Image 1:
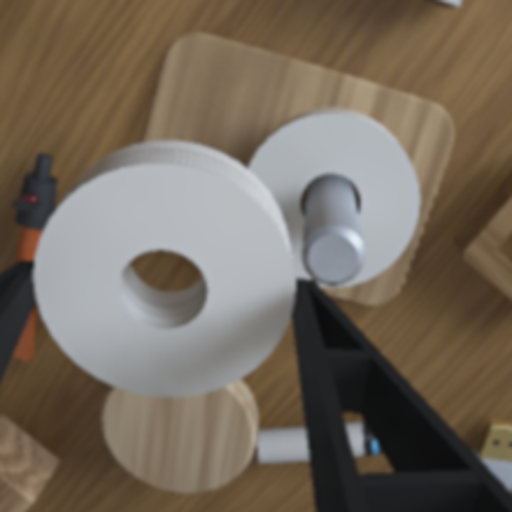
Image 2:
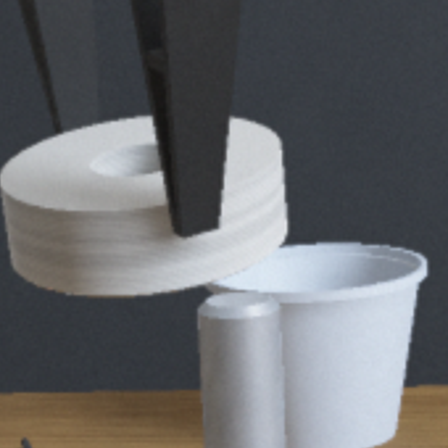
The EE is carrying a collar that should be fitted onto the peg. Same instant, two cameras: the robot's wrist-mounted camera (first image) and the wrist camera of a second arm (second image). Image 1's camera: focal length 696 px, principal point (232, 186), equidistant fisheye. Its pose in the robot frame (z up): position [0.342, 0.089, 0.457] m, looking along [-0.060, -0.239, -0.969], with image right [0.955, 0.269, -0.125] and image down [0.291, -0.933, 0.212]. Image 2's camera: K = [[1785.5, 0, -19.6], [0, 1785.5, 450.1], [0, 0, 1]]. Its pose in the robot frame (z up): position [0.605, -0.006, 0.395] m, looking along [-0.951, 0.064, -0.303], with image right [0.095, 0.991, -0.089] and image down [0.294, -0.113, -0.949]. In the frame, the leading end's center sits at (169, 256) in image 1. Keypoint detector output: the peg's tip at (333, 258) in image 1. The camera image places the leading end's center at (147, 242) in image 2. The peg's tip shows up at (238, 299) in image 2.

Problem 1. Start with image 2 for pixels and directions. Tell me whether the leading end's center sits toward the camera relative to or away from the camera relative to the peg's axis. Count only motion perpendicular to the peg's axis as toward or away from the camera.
away
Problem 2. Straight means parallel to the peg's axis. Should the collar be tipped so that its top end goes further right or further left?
right
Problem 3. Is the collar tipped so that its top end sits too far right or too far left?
left
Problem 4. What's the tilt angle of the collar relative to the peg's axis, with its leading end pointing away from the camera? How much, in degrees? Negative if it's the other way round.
10
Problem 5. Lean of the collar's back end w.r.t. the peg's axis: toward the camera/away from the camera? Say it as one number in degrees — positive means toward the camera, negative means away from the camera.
10
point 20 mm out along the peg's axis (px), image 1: (334, 297)
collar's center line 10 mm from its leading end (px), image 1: (164, 280)
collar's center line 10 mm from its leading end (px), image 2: (141, 182)
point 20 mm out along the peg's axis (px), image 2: (231, 162)
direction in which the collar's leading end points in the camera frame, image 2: [0.15, 0.88, 0.45]
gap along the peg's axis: 3.9 mm
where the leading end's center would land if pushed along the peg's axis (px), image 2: (149, 265)
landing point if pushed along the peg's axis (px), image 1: (173, 249)
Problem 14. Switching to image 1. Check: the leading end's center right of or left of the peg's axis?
left
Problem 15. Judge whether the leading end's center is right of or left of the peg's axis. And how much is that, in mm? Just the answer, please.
left, 29.0 mm
